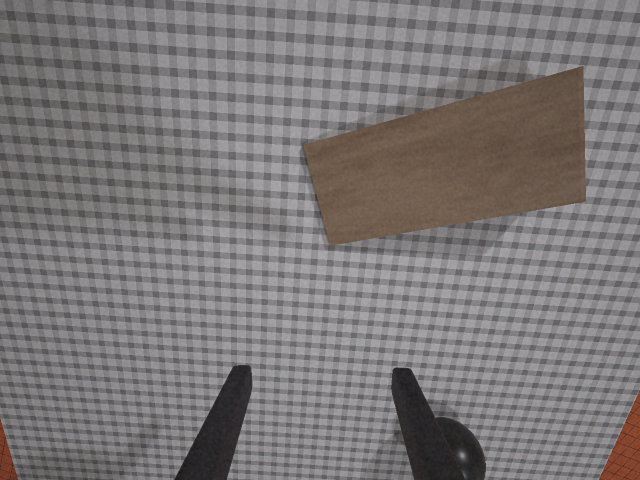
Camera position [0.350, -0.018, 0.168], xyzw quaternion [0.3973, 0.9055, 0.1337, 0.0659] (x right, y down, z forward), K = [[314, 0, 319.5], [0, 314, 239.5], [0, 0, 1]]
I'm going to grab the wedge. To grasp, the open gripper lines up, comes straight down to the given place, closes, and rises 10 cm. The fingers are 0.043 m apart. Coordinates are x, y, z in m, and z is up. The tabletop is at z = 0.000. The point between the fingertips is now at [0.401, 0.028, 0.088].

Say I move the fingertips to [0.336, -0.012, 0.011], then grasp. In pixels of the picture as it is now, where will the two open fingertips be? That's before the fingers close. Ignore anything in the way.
[308, 129] and [399, 130]

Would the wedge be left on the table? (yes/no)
yes

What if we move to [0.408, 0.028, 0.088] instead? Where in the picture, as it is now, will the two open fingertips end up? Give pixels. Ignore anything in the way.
[238, 389] and [375, 392]

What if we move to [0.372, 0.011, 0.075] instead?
[276, 261] and [413, 262]
